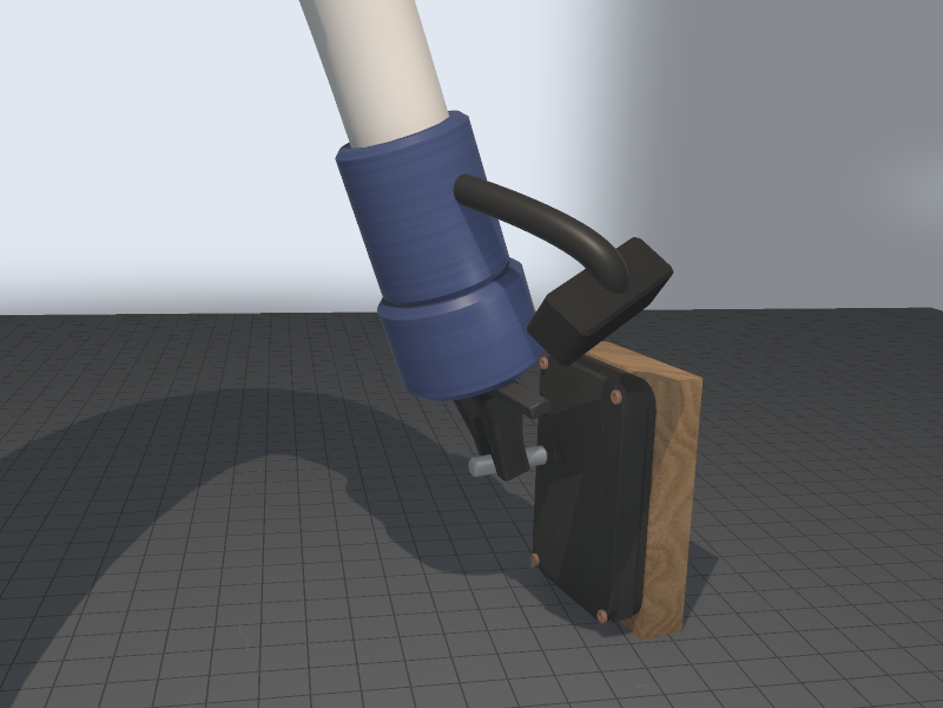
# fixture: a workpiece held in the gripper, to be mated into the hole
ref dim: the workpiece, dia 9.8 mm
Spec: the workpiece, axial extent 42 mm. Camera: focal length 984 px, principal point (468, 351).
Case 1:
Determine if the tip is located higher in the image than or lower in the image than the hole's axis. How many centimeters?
higher, 0.08 cm
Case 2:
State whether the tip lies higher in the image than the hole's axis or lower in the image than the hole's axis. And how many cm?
higher, 0.08 cm
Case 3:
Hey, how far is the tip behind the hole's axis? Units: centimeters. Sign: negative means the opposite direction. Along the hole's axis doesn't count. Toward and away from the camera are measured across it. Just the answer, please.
0.07
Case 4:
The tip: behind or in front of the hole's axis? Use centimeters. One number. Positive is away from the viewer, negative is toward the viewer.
0.07
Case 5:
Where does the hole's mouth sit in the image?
(559, 454)
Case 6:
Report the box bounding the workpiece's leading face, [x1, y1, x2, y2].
[540, 447, 547, 461]
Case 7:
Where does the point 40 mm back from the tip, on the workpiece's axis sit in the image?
(475, 467)
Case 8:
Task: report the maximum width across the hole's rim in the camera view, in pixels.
19 px
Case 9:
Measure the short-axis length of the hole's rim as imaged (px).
9 px
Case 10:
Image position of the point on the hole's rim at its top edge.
(557, 444)
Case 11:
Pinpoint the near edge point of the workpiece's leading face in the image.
(547, 454)
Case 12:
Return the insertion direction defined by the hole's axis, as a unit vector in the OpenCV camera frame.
[0.91, -0.07, 0.41]
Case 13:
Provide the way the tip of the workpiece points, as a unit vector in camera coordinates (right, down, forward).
[0.90, -0.11, 0.42]
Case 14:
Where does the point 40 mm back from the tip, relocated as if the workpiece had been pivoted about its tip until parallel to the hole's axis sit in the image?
(474, 463)
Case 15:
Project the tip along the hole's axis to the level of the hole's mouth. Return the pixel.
(558, 452)
